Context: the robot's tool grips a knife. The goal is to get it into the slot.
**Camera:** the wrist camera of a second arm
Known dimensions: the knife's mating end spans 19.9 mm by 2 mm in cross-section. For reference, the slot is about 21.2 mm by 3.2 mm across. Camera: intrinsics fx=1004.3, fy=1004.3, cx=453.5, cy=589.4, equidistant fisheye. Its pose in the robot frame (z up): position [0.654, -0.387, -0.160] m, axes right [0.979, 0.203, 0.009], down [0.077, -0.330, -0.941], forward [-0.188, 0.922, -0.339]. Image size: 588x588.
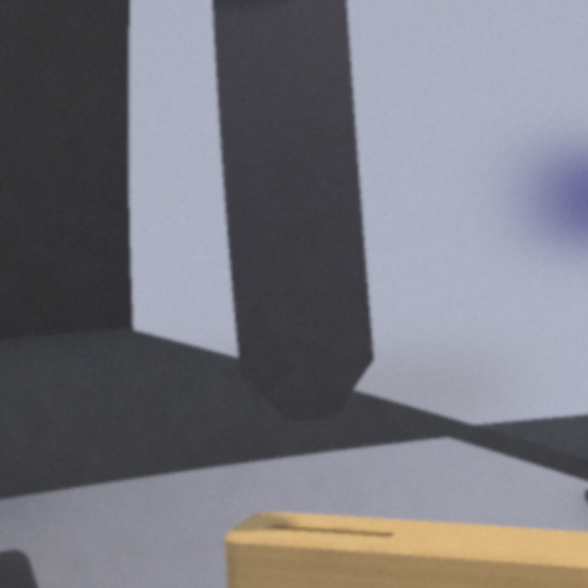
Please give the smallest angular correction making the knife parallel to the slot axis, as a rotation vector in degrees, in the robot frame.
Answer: [3, 6, 0]
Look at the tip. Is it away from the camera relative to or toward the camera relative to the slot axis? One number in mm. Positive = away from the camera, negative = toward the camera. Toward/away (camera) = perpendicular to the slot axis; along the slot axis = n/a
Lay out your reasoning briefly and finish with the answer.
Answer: Tip at (311, 419), slot at (328, 529)
Gap along the axis ≈ 19.1 mm
Pushed straight in, it lands at (315, 541)
Its miss has a component of 11.9 px toward the camera
Scale that way ≈ 1.82 px/mm
Offset = 11.9 / 1.82 = 6.5 mm
Answer: -6.5
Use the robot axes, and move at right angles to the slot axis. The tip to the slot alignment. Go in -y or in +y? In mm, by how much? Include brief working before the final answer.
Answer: Move right ≈ 2.1 mm, along [0.94, 0.33, 0.00]
Move away from the camera ≈ 6.5 mm, along [-0.33, 0.94, 0.00]
y: 2.1 × 0.33 + 6.5 × 0.94 = 6.8 mm
Answer: +y, 6.8 mm
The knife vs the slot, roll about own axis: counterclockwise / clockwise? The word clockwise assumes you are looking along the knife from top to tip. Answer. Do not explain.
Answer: counterclockwise
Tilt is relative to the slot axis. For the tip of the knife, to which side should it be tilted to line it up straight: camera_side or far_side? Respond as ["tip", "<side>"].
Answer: ["tip", "far_side"]
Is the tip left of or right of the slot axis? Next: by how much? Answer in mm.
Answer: left, 2.1 mm
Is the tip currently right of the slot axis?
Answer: no
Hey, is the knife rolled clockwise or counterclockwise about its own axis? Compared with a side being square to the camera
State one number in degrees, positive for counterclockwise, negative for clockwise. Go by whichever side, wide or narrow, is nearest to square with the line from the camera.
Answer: -1
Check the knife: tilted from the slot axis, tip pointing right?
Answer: yes
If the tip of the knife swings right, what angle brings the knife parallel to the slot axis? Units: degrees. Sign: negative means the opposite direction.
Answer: -4
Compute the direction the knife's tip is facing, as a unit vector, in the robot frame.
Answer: [0.10, -0.06, -0.99]
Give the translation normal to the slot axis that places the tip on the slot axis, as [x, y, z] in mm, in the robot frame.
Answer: [-0.2, 6.9, 0.0]
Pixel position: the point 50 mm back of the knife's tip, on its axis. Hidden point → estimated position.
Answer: (285, 89)
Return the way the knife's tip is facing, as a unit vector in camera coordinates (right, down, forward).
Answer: [0.07, 0.96, 0.27]
